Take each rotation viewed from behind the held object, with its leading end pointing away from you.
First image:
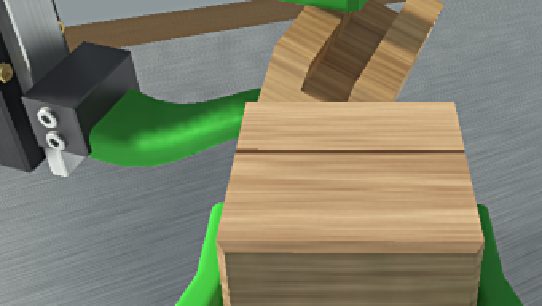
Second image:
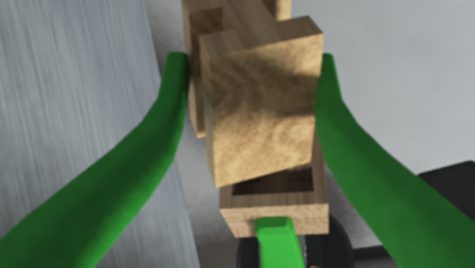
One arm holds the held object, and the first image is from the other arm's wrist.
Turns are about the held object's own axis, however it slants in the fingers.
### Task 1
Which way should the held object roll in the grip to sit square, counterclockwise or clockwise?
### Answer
Clockwise

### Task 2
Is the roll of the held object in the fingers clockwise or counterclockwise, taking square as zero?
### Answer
Counterclockwise

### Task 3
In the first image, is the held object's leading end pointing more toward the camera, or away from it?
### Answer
Toward
